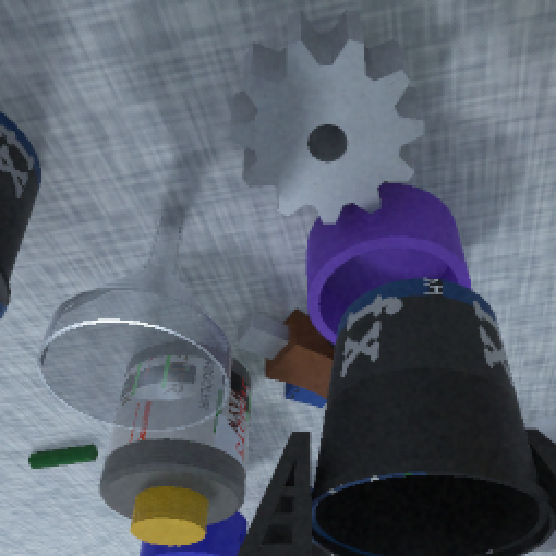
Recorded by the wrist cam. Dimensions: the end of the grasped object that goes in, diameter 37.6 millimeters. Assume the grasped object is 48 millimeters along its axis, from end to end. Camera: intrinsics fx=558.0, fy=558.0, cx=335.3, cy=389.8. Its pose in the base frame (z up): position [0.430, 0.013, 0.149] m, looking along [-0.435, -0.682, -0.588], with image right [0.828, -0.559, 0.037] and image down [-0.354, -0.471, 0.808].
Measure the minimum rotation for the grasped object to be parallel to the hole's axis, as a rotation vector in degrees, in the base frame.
[3, 4, 0]
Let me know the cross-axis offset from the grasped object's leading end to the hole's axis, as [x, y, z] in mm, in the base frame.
[-15.2, -20.5, 0.0]
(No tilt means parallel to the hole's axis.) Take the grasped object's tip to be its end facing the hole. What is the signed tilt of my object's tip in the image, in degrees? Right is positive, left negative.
5°
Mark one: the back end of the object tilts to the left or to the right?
left
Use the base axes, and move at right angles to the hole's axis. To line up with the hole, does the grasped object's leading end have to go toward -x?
yes
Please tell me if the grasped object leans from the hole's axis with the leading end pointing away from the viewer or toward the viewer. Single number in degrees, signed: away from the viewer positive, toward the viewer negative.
1
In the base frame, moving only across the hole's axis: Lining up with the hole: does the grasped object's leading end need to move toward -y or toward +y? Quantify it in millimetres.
20.5 mm -y
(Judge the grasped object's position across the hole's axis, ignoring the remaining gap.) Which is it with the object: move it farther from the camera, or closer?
Move it farther from the camera, 24.8 mm.
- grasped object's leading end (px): [416, 337]
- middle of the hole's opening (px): [388, 302]
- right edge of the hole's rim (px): [459, 291]
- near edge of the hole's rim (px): [380, 248]
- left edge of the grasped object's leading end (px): [338, 344]
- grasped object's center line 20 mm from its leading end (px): [419, 407]
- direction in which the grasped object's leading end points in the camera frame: [0.05, -0.81, 0.59]
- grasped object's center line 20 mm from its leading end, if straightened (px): [427, 407]
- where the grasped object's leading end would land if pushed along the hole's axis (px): [399, 236]
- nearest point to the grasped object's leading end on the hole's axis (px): [401, 399]
